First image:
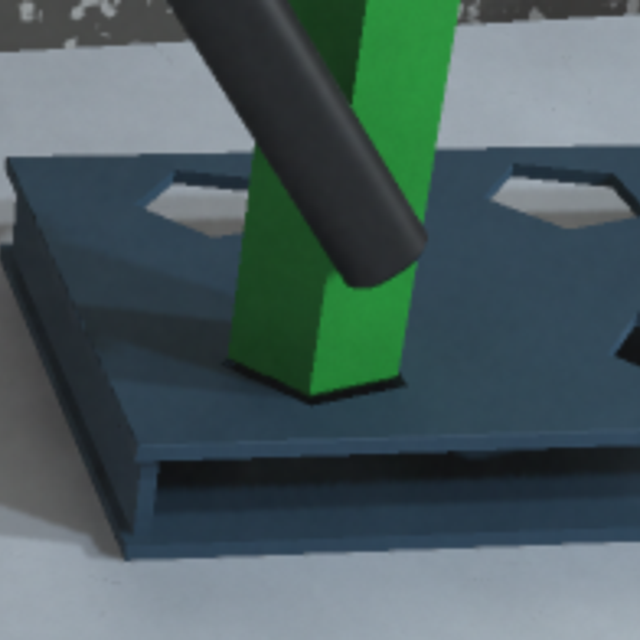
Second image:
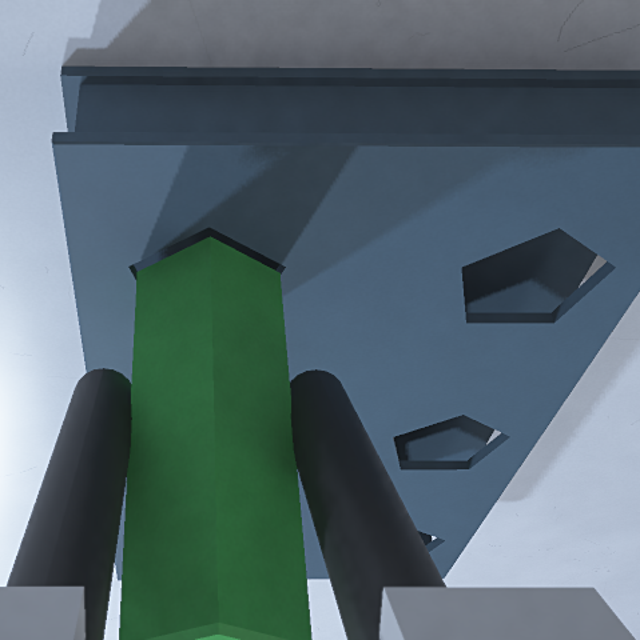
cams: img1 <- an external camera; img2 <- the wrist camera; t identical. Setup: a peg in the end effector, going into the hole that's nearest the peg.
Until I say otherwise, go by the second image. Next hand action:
It's lined up and straight, so guide it straight in.
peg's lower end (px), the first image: (312, 359)
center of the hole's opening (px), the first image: (315, 362)
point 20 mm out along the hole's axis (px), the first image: (330, 257)
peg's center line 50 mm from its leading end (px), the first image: (352, 88)
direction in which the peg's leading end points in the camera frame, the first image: [-0.03, 0.81, 0.59]
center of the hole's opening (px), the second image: (206, 283)
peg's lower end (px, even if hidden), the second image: (207, 283)
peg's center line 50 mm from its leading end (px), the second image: (211, 499)
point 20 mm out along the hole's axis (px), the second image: (208, 360)
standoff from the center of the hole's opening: 0.3 mm
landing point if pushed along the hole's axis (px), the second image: (207, 282)
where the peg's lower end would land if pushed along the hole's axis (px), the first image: (312, 361)
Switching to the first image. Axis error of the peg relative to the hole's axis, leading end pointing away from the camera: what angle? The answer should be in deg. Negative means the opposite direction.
0.6
